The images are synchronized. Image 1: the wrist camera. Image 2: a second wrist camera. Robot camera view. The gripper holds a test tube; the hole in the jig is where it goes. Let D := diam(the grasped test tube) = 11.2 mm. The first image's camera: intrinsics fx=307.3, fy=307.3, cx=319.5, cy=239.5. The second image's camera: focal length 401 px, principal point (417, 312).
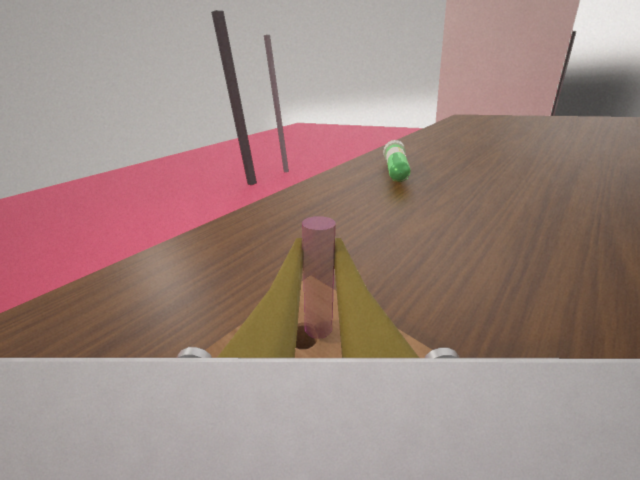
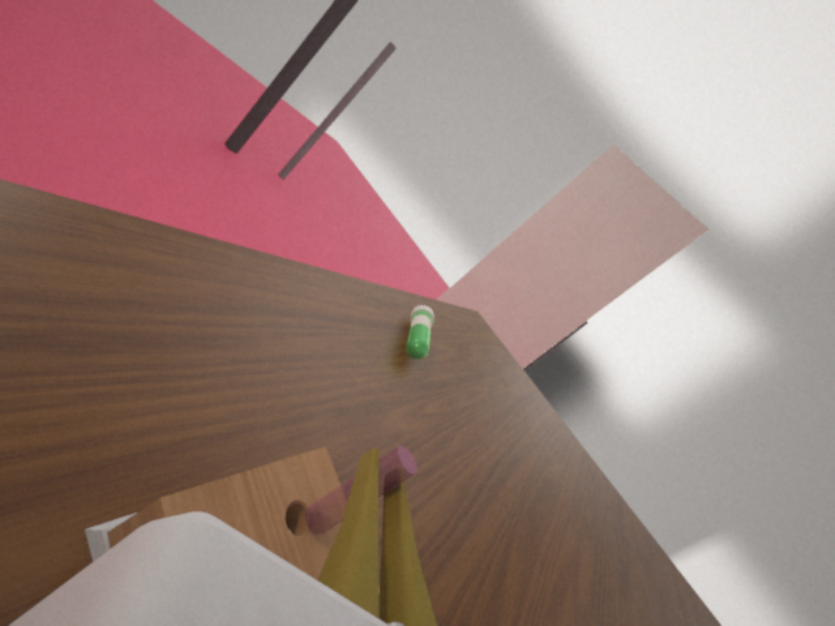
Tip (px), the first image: (318, 329)
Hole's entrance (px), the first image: (303, 335)
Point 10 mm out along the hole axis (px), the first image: (302, 318)
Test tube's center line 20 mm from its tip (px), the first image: (318, 288)
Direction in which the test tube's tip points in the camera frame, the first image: [0.00, 0.89, 0.46]
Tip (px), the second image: (314, 520)
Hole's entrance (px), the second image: (299, 518)
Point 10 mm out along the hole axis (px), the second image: (317, 508)
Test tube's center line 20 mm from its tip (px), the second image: (352, 495)
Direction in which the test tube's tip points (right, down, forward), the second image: [-0.78, 0.59, 0.22]
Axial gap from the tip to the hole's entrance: 0.2 cm
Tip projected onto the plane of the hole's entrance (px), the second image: (311, 522)
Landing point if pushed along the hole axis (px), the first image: (318, 332)

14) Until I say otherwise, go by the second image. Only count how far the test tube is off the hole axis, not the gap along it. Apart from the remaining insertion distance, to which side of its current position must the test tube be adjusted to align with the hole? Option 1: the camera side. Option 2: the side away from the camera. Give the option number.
1

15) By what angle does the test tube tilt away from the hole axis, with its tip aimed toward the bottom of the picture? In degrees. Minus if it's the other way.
+5

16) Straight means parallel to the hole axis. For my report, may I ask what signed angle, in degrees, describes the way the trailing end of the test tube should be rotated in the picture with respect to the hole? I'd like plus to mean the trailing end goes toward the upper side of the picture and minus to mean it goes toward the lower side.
-5°

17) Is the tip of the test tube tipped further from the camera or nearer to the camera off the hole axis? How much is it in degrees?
5 deg nearer
